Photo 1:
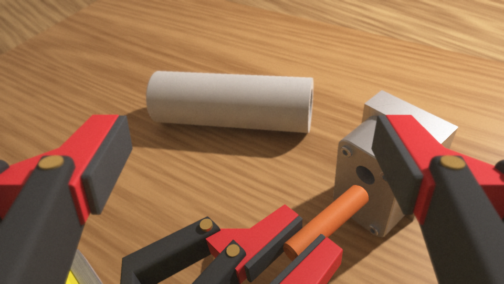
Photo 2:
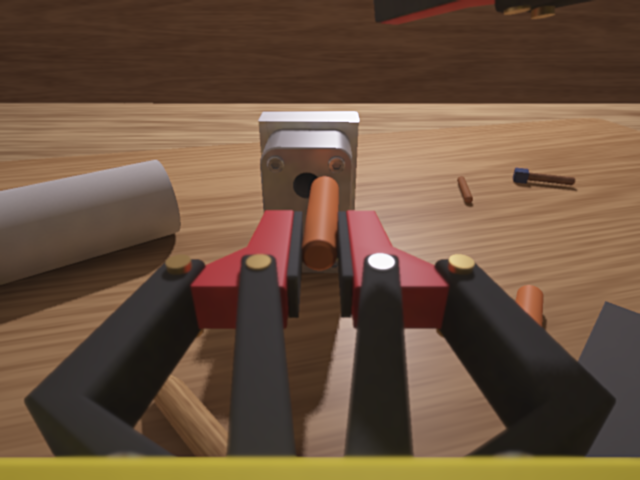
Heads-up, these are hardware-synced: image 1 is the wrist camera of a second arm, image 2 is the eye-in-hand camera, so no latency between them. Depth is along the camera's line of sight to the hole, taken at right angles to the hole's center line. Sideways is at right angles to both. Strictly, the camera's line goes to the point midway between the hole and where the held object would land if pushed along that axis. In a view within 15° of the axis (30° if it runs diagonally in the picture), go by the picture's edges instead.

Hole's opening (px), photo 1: (365, 175)
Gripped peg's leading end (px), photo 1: (361, 192)
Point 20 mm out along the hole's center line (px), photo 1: (334, 202)
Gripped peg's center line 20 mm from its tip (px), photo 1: (327, 222)
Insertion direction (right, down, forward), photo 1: [0.74, -0.52, 0.42]
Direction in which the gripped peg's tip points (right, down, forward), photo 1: [0.76, -0.50, 0.41]
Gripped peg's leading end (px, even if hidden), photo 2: (324, 188)
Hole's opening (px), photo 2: (307, 185)
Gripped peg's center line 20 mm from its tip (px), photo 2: (322, 217)
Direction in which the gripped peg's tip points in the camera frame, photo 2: [0.05, -0.51, 0.86]
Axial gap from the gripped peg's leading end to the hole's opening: 11.4 mm
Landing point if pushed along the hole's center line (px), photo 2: (325, 174)
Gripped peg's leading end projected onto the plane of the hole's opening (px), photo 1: (378, 176)
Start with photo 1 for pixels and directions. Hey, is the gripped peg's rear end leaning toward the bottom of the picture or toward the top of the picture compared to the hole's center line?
Up
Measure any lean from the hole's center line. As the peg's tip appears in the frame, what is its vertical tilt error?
Tip tilted down
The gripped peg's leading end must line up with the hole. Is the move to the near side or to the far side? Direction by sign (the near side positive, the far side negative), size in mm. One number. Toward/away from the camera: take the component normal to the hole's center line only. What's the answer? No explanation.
-6.2
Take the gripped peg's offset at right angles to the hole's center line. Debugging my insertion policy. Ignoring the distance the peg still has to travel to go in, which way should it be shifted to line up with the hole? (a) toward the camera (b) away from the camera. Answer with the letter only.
b
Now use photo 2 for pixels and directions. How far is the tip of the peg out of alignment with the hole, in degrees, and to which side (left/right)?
1.6 degrees, right
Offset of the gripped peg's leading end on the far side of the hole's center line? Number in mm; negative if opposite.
-4.6
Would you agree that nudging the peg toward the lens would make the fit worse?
Yes
